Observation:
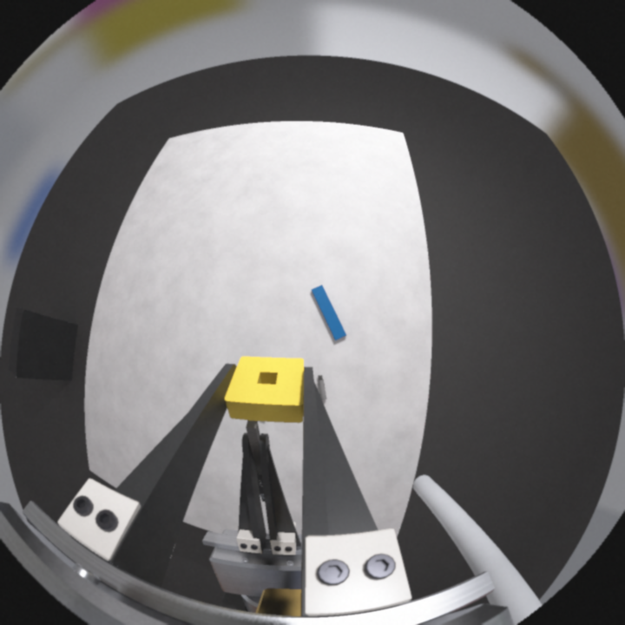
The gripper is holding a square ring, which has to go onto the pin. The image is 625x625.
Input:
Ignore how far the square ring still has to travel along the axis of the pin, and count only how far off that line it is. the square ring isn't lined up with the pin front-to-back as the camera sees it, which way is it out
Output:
forward, toward the camera
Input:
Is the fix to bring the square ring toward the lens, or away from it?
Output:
Away from the lens, 3.7 mm.
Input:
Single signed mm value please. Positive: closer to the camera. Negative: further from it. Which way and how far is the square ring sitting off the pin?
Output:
3.7
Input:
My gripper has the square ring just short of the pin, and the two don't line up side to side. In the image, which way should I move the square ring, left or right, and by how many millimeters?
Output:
Left, 12.1 mm
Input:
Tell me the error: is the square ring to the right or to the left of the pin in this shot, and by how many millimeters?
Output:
To the right, 12.1 millimeters
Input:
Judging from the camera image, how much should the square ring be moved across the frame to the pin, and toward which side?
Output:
12.1 mm toward the left
